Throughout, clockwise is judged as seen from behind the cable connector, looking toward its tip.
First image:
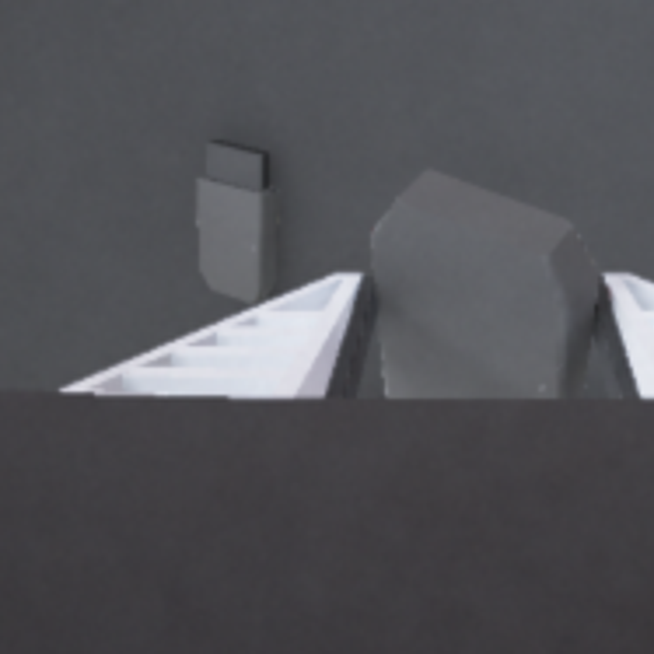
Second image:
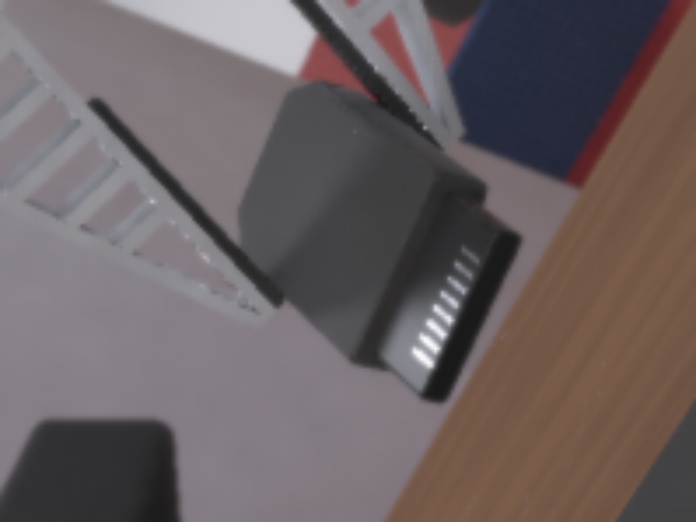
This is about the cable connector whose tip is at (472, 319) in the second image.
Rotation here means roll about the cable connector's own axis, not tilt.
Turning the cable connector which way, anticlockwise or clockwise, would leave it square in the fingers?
anticlockwise
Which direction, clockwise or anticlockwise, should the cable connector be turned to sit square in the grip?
anticlockwise
